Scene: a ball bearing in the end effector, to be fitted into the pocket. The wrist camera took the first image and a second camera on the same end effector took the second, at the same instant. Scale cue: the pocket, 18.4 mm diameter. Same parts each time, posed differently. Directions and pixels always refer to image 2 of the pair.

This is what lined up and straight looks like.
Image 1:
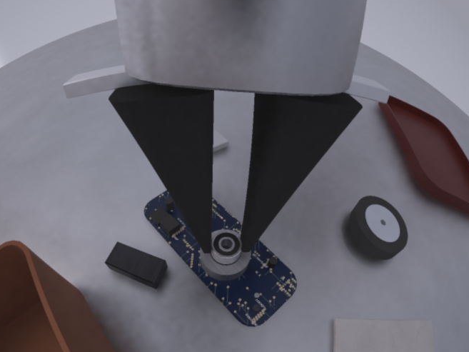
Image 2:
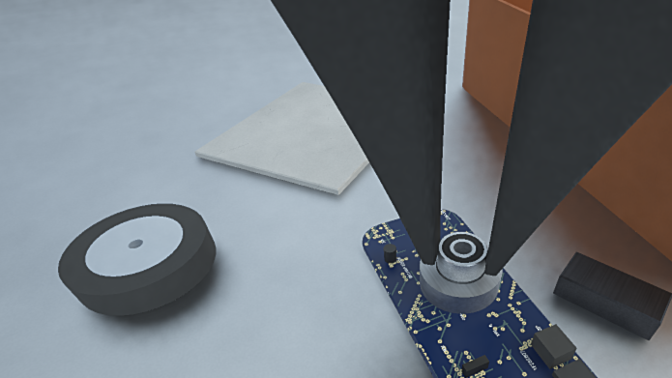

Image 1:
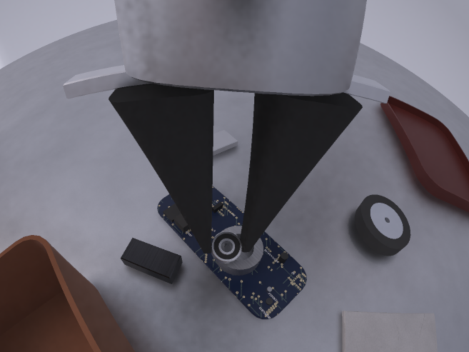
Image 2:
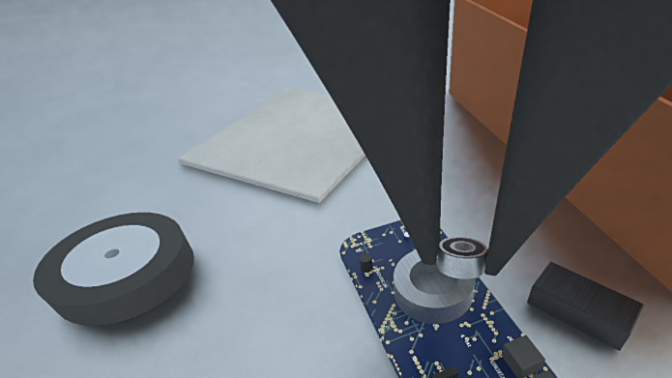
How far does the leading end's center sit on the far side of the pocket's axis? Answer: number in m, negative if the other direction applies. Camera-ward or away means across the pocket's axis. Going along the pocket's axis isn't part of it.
0.002
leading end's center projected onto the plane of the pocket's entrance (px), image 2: [460, 273]
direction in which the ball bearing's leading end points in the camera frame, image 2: [-0.04, 0.89, 0.46]

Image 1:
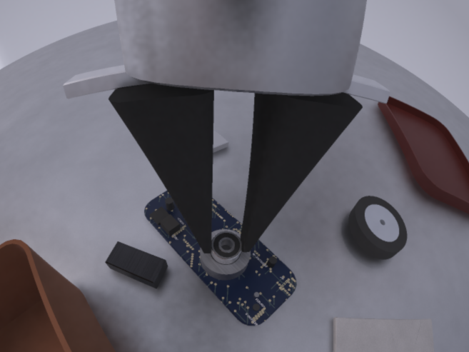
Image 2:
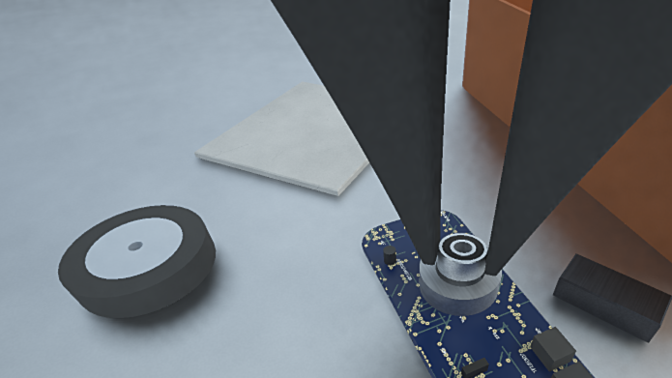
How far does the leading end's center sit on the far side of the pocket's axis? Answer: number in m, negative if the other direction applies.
0.000
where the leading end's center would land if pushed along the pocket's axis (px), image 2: [460, 267]
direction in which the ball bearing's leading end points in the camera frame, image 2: [-0.02, 0.78, 0.63]

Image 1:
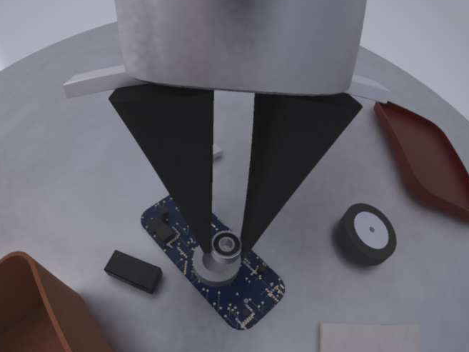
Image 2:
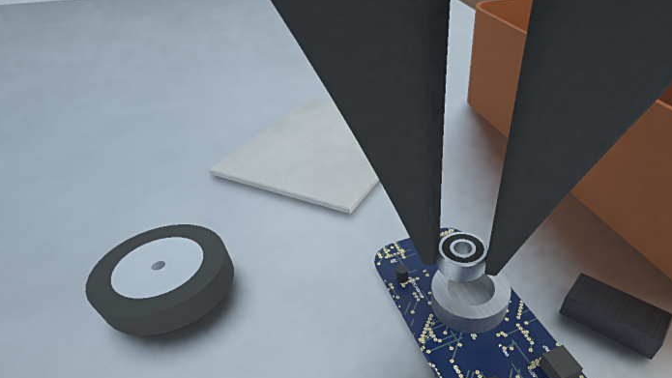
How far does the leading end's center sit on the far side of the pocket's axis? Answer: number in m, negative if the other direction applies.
0.000
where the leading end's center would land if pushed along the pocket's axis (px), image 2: [458, 284]
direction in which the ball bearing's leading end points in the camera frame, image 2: [0.00, 0.71, 0.71]

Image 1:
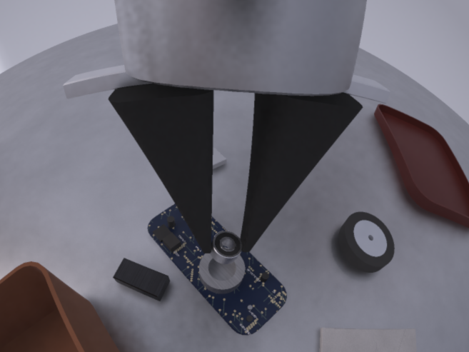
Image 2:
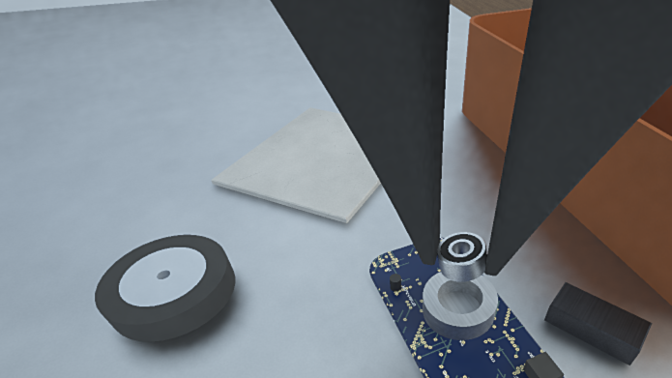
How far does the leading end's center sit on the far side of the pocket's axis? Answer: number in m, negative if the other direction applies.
-0.002
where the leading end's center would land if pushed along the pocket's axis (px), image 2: [459, 299]
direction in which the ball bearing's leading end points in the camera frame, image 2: [0.18, 0.71, 0.68]
